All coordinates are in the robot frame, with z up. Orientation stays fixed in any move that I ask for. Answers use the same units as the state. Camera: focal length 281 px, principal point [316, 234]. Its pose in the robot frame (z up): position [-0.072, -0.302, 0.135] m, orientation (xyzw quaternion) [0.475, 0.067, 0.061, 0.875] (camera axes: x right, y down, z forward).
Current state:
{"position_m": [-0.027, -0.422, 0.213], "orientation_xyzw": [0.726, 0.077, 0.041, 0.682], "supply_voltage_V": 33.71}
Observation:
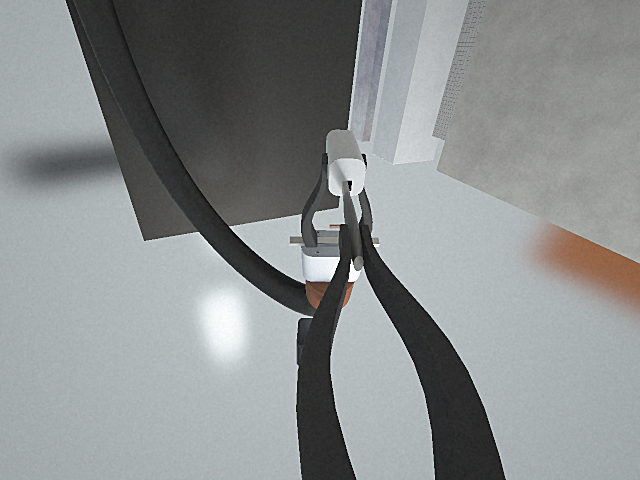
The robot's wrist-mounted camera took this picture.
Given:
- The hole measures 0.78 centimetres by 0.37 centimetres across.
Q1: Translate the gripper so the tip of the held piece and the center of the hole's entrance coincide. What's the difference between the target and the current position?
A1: [0.003, 0.000, 0.000]
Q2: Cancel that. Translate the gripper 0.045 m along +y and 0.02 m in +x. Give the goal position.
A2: [-0.007, -0.377, 0.213]
